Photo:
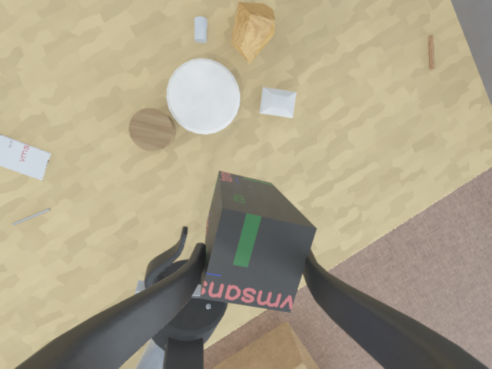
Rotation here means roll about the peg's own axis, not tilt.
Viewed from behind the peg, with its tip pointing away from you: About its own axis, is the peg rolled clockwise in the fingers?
yes
